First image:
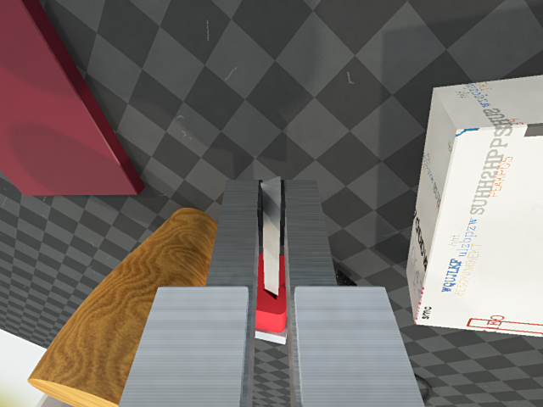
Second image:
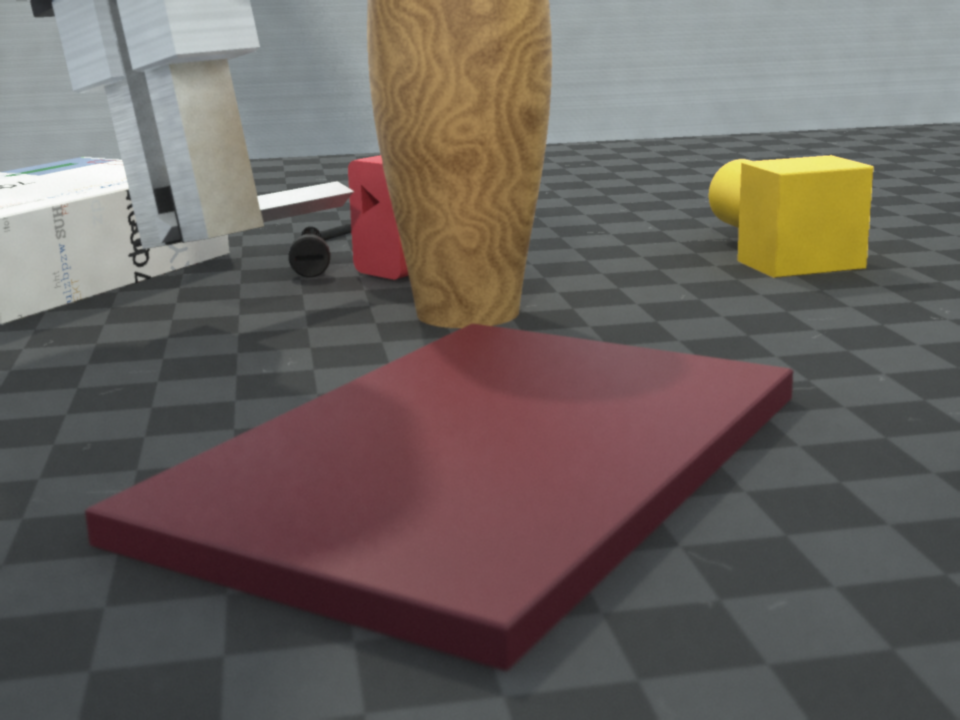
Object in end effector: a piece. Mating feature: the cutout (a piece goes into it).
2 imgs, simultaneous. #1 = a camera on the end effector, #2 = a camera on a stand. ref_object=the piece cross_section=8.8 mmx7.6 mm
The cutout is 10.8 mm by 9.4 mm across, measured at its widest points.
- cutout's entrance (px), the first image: (272, 291)
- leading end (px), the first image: (273, 288)
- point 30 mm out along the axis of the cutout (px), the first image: (273, 260)
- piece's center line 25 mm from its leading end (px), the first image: (273, 261)
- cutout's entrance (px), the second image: (367, 200)
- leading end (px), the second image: (344, 193)
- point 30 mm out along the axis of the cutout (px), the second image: (302, 214)
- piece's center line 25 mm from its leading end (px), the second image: (288, 203)
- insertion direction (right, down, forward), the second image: [0.66, -0.25, 0.71]
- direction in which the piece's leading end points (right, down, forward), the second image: [0.66, -0.24, 0.71]
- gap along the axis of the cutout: 9.6 mm
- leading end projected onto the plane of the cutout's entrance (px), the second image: (364, 189)
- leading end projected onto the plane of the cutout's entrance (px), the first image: (273, 297)
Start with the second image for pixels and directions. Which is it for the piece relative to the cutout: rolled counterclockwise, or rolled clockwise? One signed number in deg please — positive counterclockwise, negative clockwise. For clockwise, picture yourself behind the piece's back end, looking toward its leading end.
12
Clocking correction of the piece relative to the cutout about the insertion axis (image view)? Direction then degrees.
CW 12 deg
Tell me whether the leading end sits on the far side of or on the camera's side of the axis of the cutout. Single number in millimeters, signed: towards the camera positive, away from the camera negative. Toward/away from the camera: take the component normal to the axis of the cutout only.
-0.3
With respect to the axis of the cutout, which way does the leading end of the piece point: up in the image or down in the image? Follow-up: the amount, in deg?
0°
